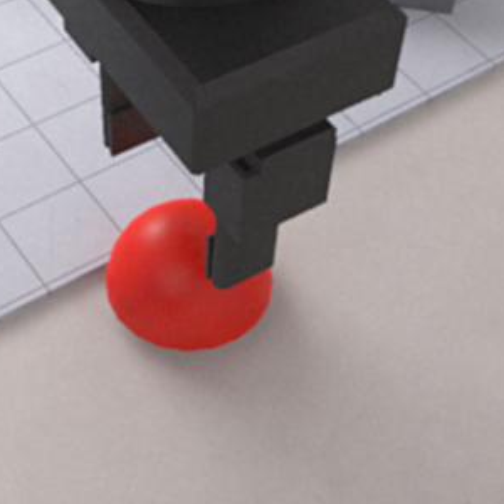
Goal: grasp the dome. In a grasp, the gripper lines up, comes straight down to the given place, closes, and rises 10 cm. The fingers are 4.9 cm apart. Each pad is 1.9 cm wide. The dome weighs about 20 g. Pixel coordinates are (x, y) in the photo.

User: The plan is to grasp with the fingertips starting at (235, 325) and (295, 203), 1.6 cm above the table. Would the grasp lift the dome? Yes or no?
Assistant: No
